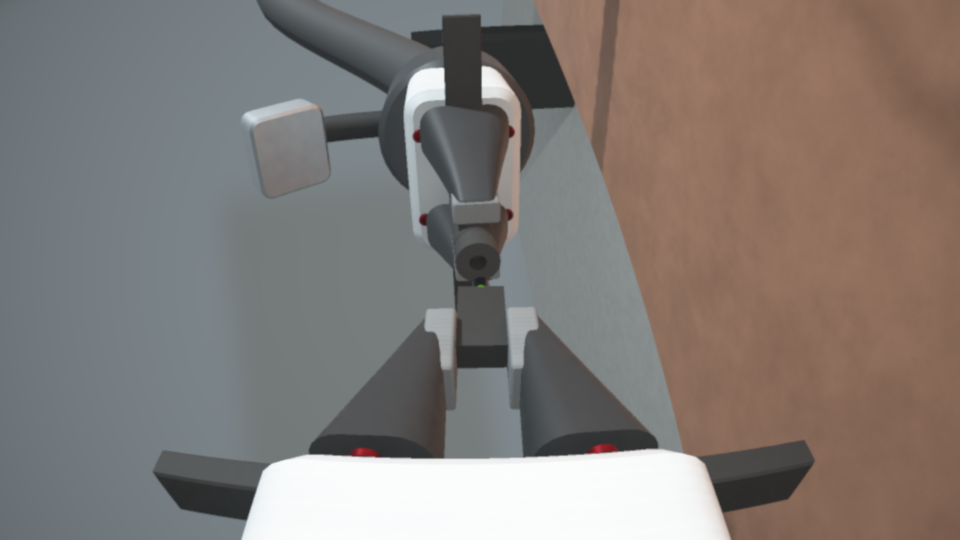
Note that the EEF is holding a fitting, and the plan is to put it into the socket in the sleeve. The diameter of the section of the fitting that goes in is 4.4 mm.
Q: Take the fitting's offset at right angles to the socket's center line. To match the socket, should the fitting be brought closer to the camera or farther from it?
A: Closer
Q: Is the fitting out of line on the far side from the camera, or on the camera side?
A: On the far side from the camera, 3 mm.
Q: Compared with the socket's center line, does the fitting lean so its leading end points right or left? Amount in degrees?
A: 5 degrees right
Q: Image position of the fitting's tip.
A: (480, 283)
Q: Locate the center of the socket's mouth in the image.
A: (478, 262)
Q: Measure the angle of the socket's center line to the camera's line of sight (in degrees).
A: 33
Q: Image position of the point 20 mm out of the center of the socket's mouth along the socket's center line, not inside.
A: (486, 308)
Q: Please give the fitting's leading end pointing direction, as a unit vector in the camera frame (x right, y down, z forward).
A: [-0.01, -0.58, 0.82]
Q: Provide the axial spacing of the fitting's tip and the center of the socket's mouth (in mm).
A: 5
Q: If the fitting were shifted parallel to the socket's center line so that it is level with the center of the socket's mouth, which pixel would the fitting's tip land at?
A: (478, 271)
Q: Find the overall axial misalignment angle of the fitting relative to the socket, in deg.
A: 5
